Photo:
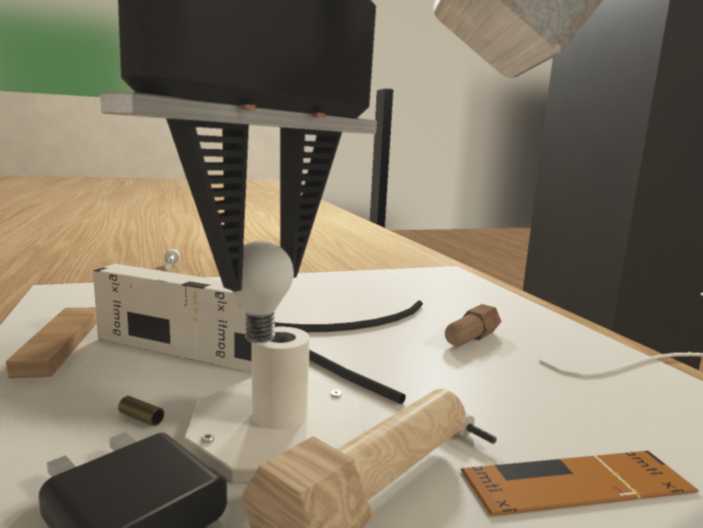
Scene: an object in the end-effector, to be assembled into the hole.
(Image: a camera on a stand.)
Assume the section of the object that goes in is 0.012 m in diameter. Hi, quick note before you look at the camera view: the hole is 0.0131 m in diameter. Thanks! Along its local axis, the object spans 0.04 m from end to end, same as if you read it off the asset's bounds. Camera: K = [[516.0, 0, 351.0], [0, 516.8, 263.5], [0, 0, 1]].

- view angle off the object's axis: 68°
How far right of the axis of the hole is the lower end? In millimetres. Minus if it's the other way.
-9
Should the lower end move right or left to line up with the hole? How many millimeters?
right, 9 mm
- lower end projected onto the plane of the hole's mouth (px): (260, 344)
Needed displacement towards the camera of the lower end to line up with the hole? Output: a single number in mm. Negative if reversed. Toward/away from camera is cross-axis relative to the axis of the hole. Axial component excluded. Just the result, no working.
-8
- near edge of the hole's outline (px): (281, 343)
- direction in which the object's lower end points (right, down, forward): [-0.05, 0.97, 0.24]
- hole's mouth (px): (280, 337)
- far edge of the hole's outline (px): (280, 331)
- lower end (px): (260, 338)
